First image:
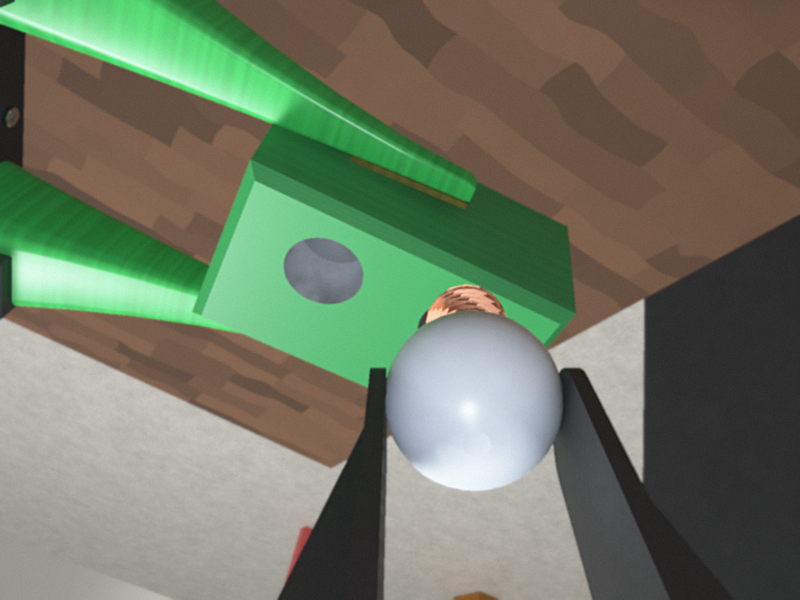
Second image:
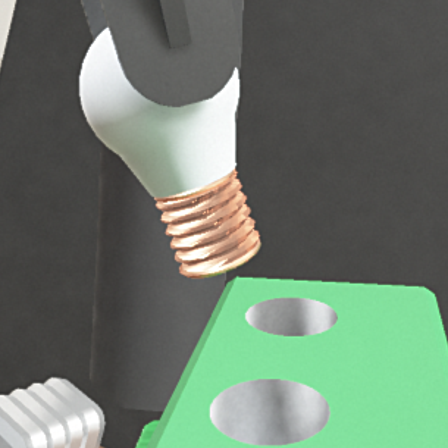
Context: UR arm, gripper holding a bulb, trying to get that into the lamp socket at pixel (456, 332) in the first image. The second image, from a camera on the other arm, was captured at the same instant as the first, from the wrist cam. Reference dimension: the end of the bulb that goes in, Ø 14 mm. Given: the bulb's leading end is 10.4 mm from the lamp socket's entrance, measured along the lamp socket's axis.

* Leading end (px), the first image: x=466, y=321
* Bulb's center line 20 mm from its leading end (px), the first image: x=470, y=370
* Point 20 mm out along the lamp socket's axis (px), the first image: x=448, y=407
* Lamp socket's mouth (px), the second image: x=291, y=315
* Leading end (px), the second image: x=221, y=258
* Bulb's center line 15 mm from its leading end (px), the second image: x=191, y=172
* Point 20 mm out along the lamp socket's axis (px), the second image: x=293, y=198
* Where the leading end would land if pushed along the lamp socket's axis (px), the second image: x=221, y=319
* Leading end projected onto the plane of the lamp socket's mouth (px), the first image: x=469, y=285
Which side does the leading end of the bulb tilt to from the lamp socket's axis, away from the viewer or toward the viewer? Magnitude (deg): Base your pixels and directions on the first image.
18.4 degrees away
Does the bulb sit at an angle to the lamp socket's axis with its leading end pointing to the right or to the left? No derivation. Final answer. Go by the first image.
Left
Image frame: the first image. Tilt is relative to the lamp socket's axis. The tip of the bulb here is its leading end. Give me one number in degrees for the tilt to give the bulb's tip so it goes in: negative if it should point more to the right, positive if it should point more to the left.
-3.3°
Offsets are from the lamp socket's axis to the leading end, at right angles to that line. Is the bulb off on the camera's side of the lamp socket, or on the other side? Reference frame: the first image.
the camera's side
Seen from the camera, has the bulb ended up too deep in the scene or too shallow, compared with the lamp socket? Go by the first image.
Too shallow
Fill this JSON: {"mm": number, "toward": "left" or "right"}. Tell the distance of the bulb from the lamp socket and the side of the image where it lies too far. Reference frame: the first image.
{"mm": 1.6, "toward": "right"}
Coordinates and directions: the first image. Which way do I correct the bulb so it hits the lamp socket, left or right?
left
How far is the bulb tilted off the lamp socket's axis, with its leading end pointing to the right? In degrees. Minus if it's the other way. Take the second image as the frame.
+18.6
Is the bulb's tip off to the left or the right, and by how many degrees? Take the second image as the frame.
The right, 18.6°
